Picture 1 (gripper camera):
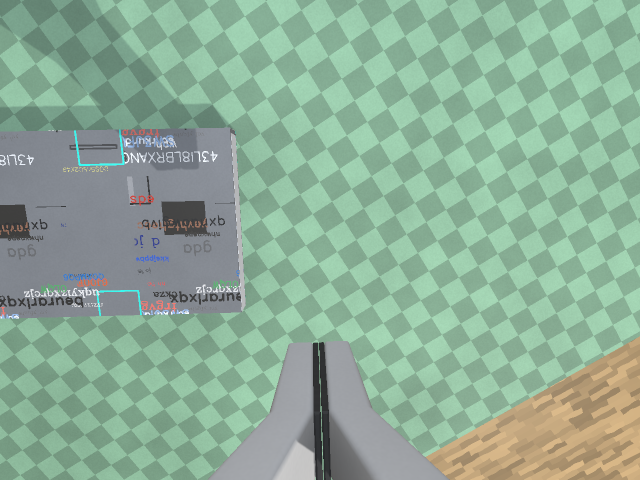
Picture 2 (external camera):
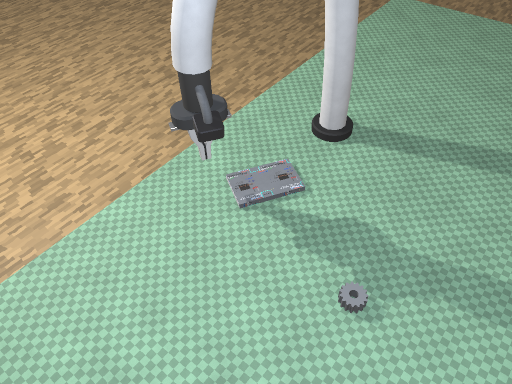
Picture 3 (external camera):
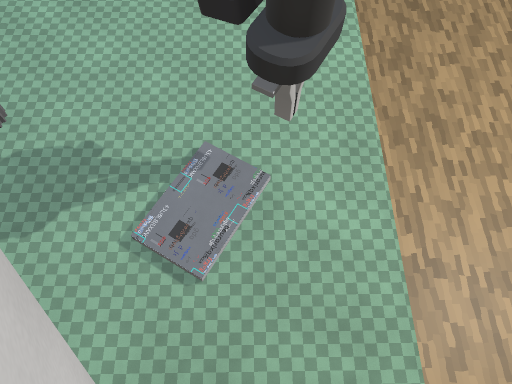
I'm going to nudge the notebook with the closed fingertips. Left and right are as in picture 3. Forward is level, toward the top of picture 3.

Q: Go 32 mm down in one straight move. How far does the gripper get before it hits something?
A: All the way
